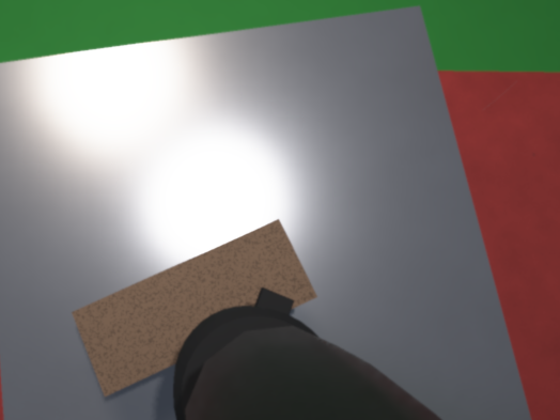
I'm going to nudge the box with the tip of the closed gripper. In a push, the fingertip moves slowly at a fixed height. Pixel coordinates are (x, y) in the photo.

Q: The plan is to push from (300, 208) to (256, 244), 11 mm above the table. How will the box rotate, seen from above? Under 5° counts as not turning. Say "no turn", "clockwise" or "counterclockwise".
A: no turn
